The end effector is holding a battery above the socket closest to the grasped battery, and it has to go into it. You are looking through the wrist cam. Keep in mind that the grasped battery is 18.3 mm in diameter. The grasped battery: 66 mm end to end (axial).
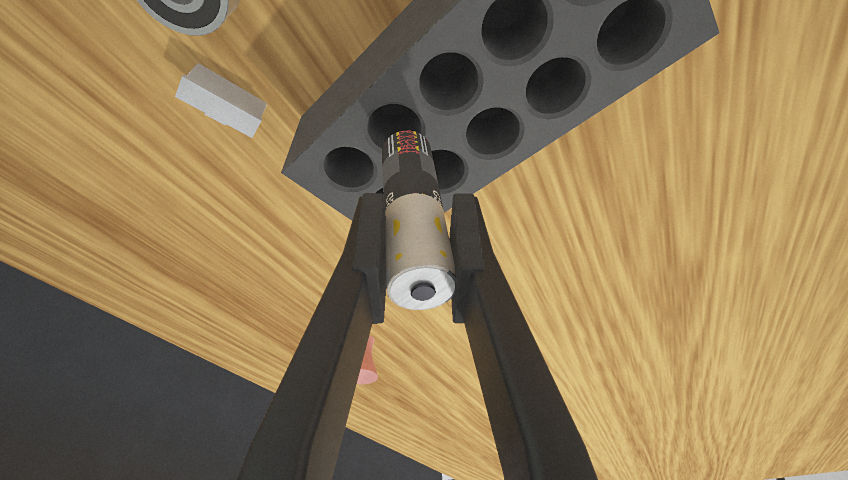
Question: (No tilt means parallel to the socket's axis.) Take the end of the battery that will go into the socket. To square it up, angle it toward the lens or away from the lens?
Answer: Toward the lens
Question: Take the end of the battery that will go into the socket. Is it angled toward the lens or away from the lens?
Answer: Away from the lens
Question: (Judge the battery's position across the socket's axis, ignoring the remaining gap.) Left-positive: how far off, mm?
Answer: -4.8 mm
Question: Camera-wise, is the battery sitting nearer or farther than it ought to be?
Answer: farther
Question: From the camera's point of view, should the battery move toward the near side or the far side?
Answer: Toward the near side.
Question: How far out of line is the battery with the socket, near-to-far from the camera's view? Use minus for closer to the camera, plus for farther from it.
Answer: +2.1 mm
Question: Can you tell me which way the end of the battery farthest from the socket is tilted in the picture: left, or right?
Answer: Right
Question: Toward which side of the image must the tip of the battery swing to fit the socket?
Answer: Right
